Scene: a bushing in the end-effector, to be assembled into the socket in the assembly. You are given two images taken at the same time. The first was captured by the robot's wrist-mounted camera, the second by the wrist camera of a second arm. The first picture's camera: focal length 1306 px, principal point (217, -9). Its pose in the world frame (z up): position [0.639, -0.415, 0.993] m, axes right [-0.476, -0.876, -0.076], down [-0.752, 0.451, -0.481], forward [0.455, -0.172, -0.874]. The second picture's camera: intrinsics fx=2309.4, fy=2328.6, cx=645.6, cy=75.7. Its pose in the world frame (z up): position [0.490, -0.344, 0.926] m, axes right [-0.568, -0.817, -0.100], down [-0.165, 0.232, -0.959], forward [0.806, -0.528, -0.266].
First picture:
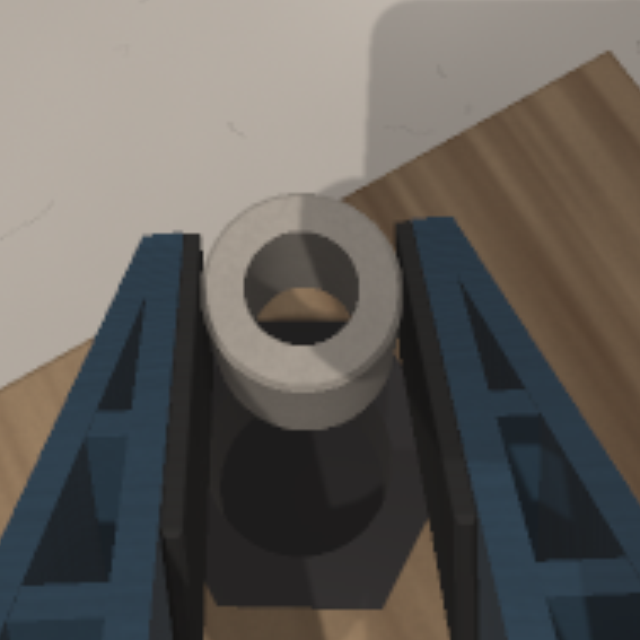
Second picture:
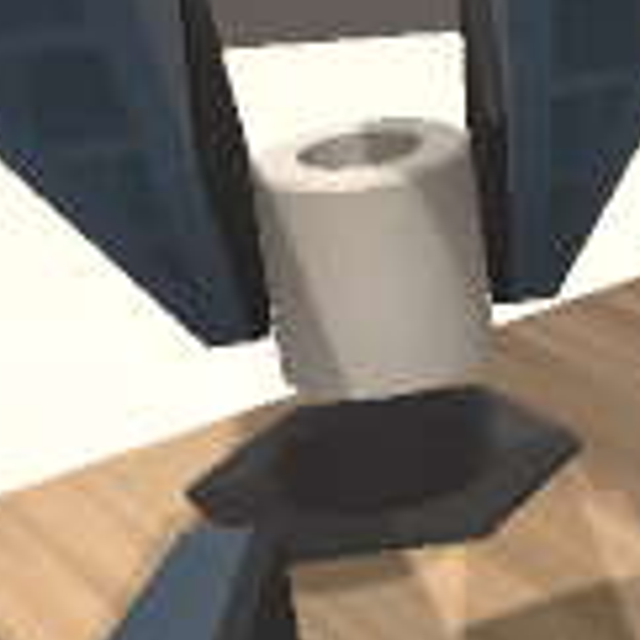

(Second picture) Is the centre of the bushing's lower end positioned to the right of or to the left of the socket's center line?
right

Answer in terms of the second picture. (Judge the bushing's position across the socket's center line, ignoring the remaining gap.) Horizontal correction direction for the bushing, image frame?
left

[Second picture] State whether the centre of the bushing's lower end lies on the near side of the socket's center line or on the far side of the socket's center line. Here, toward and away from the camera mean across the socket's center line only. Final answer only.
far side

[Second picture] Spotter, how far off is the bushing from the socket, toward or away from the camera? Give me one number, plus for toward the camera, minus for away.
-11.6 mm

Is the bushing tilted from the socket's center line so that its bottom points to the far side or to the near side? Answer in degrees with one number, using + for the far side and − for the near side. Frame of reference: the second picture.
0
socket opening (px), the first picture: (298, 456)
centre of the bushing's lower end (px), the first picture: (304, 337)
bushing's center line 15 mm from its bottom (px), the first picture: (302, 300)
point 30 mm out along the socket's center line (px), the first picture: (291, 399)
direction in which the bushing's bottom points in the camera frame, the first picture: [0.08, 0.48, 0.87]
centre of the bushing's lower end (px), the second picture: (388, 354)
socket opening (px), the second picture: (383, 462)
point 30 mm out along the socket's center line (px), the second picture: (336, 135)
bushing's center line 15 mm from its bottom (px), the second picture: (366, 200)
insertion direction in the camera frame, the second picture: [0.10, 0.96, 0.27]
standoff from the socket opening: 5.3 mm
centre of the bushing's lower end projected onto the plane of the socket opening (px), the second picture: (395, 408)
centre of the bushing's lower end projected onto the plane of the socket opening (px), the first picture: (305, 349)

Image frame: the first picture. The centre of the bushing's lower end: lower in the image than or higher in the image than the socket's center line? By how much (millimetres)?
higher, 11.6 mm
